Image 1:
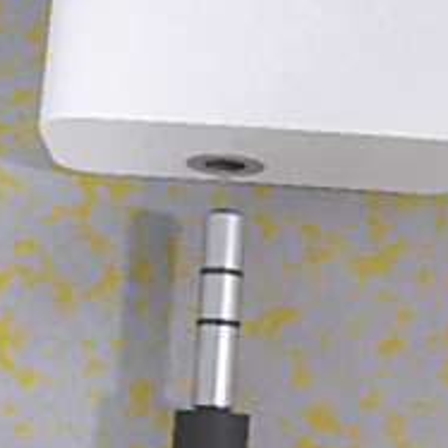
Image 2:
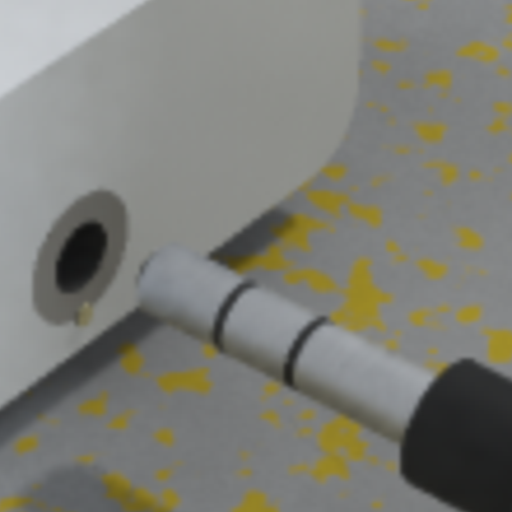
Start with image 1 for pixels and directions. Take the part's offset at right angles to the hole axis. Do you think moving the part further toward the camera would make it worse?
Yes

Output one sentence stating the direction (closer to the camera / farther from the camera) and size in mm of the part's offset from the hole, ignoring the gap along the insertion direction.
The part is 1.7 mm closer to the camera.

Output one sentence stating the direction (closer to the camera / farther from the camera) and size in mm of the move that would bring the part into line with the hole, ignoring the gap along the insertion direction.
Move it 1.7 mm farther from the camera.
